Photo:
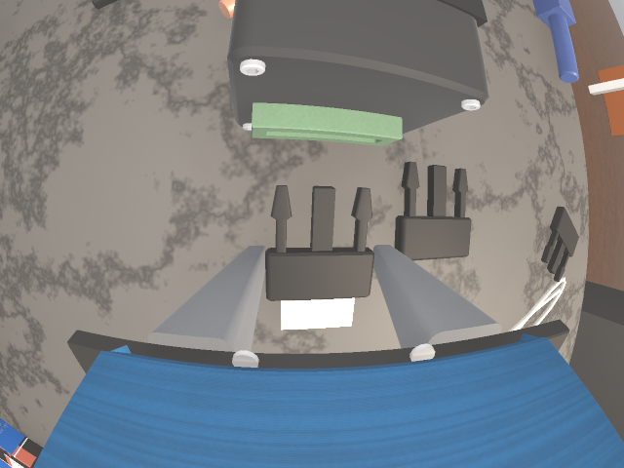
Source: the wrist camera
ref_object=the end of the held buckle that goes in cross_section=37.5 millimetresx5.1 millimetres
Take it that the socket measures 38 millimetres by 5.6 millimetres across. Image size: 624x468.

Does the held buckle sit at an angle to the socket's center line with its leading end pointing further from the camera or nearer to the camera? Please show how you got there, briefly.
Leading end at (323, 186)
30 mm back along its center line: (320, 265)
If it were straight, that would be at (322, 269)
The difference has a component of 2.5 px further from the camera
At about 0.61 px/mm, that's 2.5 / 0.61 = 4.1 mm
Its rear end leans asin(4.1 / 30) = 8° that way, so its leading end points nearer to the camera
Answer: nearer
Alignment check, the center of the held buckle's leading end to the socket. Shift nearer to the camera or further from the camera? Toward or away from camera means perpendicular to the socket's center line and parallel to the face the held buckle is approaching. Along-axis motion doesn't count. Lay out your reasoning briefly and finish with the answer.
Leading end at (323, 186), socket at (326, 136)
Gap along the axis ≈ 15.7 mm
Pushed straight in, it lands at (324, 143)
Its miss has a component of 7.0 px further from the camera
Scale that way ≈ 0.61 px/mm
Offset = 7.0 / 0.61 = 11.5 mm
Answer: nearer
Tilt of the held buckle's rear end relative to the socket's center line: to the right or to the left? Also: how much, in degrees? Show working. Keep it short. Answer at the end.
Leading end at (323, 186)
30 mm back along its center line: (320, 265)
If it were straight, that would be at (322, 269)
The difference has a component of 2.4 px to the left
At about 2.67 px/mm, that's 2.4 / 2.67 = 0.9 mm
Its rear end leans asin(0.9 / 30) = 2° that way, so its leading end points to the right
Answer: left, 2°
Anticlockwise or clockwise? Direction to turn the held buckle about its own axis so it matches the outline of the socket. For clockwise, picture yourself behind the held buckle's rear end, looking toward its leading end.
clockwise
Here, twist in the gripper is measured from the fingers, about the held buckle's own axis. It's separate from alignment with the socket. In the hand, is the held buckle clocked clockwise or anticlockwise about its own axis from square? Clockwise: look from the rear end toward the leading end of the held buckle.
clockwise
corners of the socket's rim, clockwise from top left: (267, 131), (383, 140), (376, 143), (265, 135)
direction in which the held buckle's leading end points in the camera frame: [0.04, -0.97, -0.25]
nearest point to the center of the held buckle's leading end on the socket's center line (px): (325, 184)
